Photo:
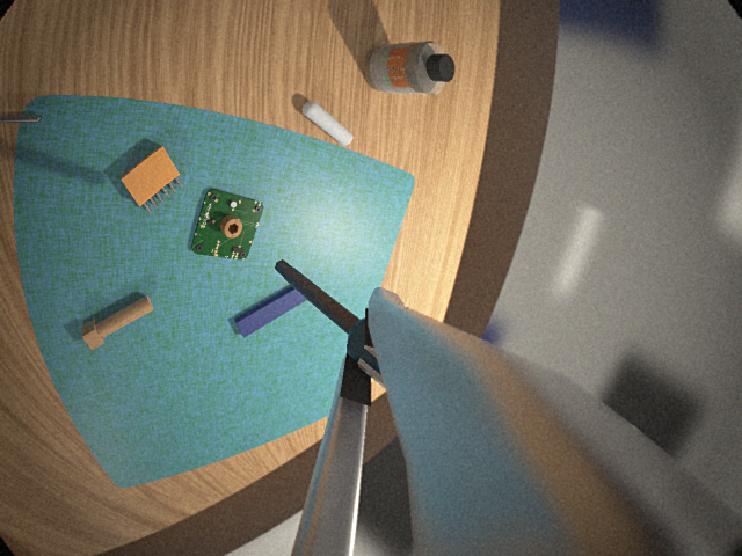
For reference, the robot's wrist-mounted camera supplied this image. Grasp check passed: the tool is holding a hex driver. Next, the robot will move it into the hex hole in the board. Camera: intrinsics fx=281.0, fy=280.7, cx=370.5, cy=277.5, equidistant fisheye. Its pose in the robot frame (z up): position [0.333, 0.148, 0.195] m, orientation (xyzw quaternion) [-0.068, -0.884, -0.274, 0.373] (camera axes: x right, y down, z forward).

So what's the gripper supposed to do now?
Shift the hex driver 2.4 mm to the left and 0.8 mm toward the bottom of the picture. Then slide it straight in.
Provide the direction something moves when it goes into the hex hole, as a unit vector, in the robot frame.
[0.00, 0.00, -1.00]
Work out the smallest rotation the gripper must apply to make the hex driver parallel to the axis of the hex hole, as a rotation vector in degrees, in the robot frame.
[0, 0, 0]
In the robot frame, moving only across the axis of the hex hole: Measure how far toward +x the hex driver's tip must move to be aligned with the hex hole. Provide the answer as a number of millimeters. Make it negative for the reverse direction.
+2.3
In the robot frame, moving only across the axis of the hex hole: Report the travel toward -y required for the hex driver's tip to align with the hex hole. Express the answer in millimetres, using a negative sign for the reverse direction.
-1.0
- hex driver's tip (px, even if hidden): (280, 265)
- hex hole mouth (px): (233, 228)
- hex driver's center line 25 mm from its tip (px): (306, 288)
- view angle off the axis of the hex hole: 26.5°
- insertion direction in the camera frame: [-0.70, -0.43, 0.57]
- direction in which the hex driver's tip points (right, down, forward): [-0.70, -0.43, 0.57]
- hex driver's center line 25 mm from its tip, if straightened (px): (306, 288)
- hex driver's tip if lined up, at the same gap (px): (276, 268)
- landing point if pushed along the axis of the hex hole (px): (236, 226)
